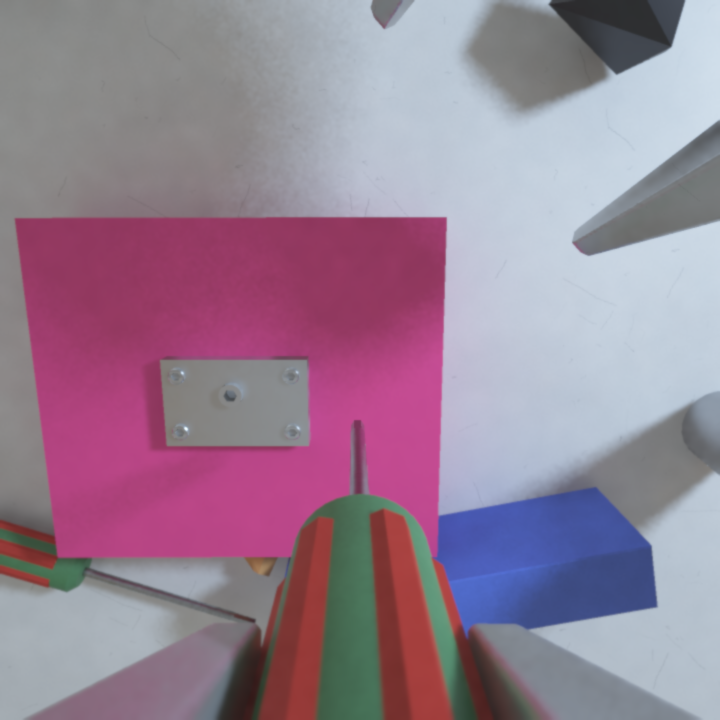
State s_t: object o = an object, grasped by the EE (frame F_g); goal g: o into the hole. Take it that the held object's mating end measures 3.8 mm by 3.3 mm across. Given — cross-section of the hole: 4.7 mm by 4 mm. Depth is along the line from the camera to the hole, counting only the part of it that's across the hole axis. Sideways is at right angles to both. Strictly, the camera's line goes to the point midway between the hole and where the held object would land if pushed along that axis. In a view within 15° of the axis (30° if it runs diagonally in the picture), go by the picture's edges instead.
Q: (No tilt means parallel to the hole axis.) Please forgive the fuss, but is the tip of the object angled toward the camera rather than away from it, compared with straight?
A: No
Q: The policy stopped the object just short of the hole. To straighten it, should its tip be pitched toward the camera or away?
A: Its tip should be pitched toward the camera.
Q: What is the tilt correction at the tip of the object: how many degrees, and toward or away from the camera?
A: 5° toward the camera
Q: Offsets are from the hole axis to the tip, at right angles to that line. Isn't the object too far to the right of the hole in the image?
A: Yes
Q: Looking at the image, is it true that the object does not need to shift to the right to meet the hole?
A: Yes
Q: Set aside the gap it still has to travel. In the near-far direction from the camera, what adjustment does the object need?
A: Move it farther from the camera.
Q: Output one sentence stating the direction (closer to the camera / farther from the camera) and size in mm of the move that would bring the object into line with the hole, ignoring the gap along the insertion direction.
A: Move it 18 mm farther from the camera.
